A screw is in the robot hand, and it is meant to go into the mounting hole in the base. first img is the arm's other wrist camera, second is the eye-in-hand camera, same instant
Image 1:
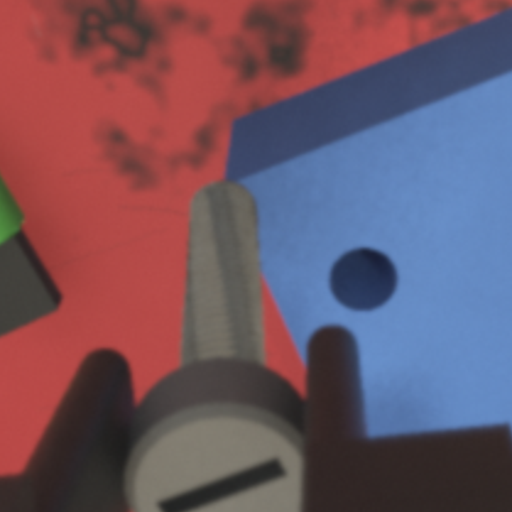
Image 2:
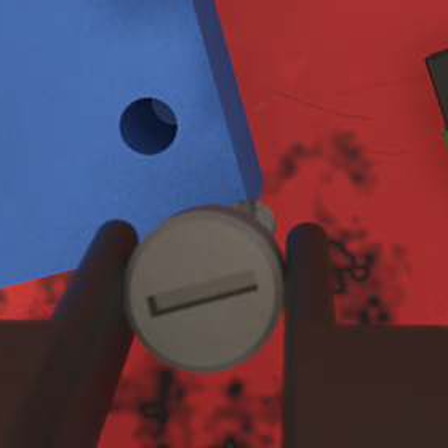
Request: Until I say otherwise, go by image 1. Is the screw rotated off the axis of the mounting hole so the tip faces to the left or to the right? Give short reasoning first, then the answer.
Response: Tip at [223, 209]
50 mm back along its center line: [222, 421]
If it were straight, that would be at [201, 371]
The difference has a component of 17.9 px to the right
At about 9.52 px/mm, that's 17.9 / 9.52 = 1.9 mm
Its tail end leans asin(1.9 / 50) = 2° that way, so its tip points to the left
=> Left
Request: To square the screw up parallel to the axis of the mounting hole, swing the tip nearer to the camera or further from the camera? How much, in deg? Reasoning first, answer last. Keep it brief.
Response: If it were straight, the screw would be seen about 20° from end-on
It's seen about 27° from end-on
Its tail end leans 27 - 20 = 7° further from the camera, so its tip points nearer to the camera
=> Further, 7 deg
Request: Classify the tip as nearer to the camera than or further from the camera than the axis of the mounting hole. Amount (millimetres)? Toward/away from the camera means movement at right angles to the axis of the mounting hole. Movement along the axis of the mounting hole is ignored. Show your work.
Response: Image 1: tip at [223, 209], mounting hole at [363, 279]
Image 2: tip at [249, 226], mounting hole at [148, 126]
Let g be the gap along the axis, d the offset away from image 1's camera, and s the offset to the right in image 1
s ≈ -20.5 mm
In image 1 it looks -13.3 mm out along the axis: 0.4 g + 0.91 d + 0.13 s = -13.3
In image 2 it looks -0.7 mm out along the axis: 0.22 g - 0.73 d + 0.64 s = -0.7
Solving: g = 7.2 mm, d = -14.8 mm
=> Nearer, 14.8 mm
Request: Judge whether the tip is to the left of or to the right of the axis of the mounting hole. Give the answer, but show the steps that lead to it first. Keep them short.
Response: Tip at [223, 209], mounting hole at [363, 279]
Gap along the axis ≈ 7.1 mm
Pushed straight in, it lands at [226, 193]
Its miss has a component of 134.7 px to the left
Scale that way ≈ 6.56 px/mm
Offset = 134.7 / 6.56 = 20.5 mm
=> Left
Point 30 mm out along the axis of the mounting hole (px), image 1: [378, 370]
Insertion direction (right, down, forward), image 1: [-0.05, -0.29, 0.96]
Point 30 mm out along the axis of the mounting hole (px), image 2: [115, 156]
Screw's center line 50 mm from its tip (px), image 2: [213, 276]
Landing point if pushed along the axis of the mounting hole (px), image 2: [251, 216]
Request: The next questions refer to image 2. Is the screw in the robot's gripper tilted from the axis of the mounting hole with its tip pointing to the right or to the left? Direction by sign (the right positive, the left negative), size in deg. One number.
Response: +1
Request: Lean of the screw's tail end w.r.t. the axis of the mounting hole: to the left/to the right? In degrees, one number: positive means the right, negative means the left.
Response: -1
